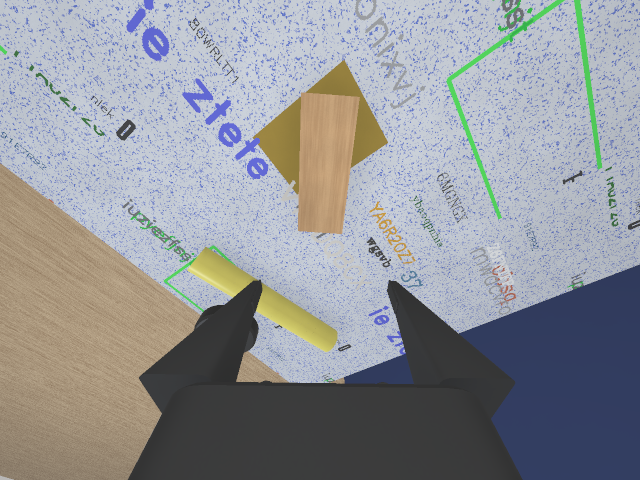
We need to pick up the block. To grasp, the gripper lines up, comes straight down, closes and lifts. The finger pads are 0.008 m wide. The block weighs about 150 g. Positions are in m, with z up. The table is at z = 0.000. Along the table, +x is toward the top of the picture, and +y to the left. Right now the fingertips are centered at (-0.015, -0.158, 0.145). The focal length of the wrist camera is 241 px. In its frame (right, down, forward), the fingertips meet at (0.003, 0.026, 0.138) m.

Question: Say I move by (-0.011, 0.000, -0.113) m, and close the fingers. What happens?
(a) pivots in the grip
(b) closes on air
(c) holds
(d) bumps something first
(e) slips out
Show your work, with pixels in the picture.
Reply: Open fingertips: (288, 219) and (360, 219)
Their height above the table: 0.033 m
Way in: clear.
The fingers overlap it by 0.019 m from their tips.
Width at the pads: 0.041 m
Once gripped, the pads press on it head-on.
Weight: about 150 g
Center of mass: (324, 165), 0.052 m horizontally from the middle of where it's gripped
The pads can hold that.
Answer: c

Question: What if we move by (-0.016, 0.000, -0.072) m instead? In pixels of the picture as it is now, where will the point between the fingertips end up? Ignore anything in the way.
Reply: (324, 244)

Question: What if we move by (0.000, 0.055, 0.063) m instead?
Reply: (165, 403)

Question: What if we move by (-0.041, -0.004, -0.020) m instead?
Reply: (329, 310)

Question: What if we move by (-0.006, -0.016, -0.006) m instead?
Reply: (351, 286)

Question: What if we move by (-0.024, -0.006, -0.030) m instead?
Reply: (332, 283)

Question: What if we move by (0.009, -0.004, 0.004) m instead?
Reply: (332, 277)

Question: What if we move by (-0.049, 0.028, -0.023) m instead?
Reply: (287, 314)

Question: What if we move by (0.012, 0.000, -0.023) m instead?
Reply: (324, 246)
